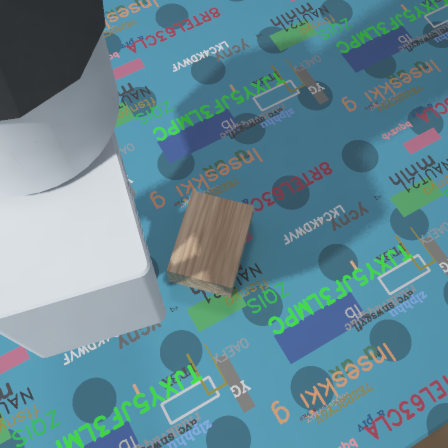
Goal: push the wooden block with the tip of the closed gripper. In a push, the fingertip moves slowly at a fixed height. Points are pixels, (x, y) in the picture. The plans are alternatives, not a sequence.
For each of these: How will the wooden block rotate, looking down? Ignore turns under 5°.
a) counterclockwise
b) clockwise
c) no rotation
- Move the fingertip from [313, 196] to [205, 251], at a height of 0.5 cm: a
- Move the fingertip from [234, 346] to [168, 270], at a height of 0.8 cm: b
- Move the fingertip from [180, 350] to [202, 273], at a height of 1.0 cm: c
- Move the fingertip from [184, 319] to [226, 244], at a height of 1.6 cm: a
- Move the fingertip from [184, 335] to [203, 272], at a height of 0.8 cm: c
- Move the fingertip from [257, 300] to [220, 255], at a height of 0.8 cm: b
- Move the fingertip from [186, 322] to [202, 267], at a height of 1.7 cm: c
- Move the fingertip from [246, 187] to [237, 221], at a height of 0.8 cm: b
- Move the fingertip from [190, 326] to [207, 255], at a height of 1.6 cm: c
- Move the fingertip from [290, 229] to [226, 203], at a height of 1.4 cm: a
